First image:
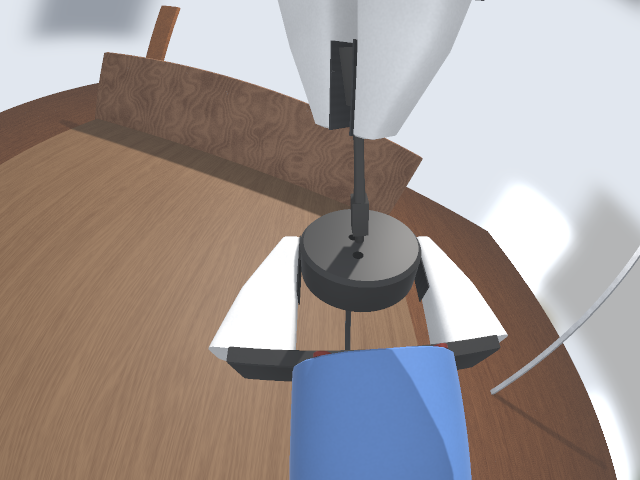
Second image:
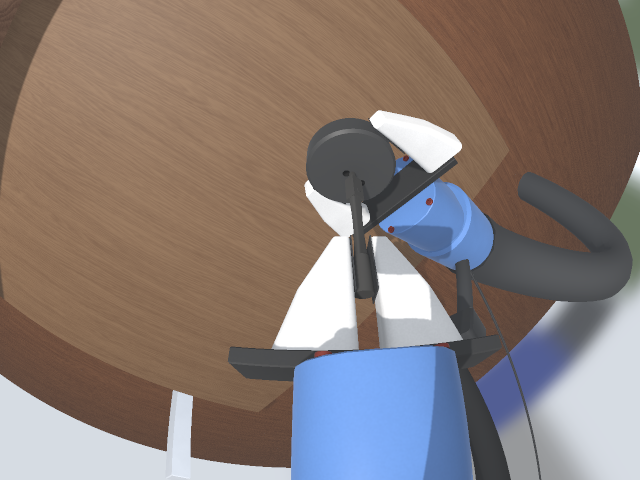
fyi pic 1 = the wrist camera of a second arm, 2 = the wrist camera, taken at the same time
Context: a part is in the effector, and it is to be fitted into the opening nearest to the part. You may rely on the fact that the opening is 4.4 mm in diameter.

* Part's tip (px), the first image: x=359, y=240
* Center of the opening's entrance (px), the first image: x=353, y=237
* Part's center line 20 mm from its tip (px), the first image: x=359, y=199
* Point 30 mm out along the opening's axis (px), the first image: x=358, y=171
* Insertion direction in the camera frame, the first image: [0.01, 0.79, 0.61]
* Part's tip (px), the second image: x=352, y=174
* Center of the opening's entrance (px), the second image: x=346, y=173
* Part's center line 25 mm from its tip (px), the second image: x=356, y=206
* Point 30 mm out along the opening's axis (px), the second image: x=350, y=208
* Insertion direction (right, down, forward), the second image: [0.00, -0.76, 0.65]
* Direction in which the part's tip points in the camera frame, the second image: [0.01, -0.82, 0.57]
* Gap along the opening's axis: 0.0003 m
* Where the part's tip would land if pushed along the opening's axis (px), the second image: x=352, y=173
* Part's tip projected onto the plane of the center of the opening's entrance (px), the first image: x=359, y=241
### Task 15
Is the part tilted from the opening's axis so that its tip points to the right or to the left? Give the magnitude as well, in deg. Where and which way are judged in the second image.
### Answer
1° right
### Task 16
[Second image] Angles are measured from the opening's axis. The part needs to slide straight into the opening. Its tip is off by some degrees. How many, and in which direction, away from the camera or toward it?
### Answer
6 degrees, toward the camera.
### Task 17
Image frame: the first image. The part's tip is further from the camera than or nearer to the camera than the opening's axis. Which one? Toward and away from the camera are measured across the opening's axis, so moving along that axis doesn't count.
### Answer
Nearer
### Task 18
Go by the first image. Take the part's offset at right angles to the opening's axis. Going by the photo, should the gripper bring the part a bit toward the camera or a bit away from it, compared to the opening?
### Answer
A bit away from the camera, 2.3 mm.
